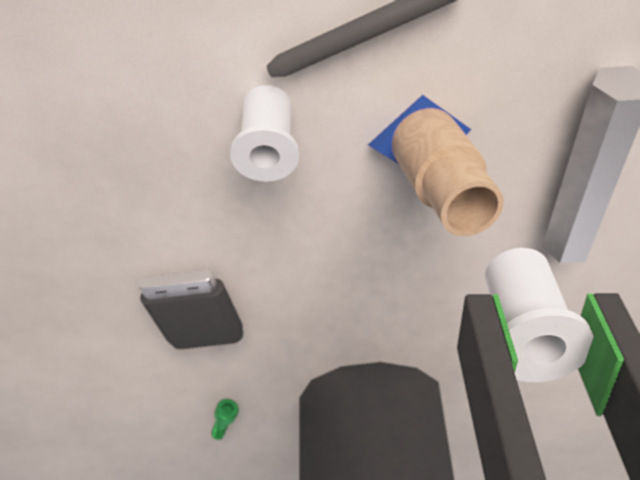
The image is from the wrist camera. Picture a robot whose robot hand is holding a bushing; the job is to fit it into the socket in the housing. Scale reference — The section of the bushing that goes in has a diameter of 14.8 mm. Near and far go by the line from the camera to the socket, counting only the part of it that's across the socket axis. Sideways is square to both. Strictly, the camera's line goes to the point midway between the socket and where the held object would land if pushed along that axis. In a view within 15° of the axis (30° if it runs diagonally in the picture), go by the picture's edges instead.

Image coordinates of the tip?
(516, 272)

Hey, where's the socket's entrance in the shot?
(472, 209)

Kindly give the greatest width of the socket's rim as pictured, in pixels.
55 px

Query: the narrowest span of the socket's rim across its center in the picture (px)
40 px

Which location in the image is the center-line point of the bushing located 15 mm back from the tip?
(532, 317)

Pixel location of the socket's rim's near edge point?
(460, 192)

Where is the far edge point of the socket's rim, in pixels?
(483, 225)

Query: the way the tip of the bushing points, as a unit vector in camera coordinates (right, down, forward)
[0.01, -0.61, 0.79]

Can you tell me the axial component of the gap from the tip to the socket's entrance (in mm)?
33 mm

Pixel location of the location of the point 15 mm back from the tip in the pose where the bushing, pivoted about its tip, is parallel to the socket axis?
(546, 315)

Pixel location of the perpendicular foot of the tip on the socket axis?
(523, 283)

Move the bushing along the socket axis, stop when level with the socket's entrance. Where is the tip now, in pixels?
(465, 199)

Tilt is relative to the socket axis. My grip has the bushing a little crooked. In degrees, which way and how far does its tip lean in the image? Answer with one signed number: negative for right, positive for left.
-10°

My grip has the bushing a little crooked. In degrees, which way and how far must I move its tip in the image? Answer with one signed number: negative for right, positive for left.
10°

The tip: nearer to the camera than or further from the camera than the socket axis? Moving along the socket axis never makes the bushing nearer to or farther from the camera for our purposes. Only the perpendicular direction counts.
Nearer

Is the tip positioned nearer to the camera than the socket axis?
Yes
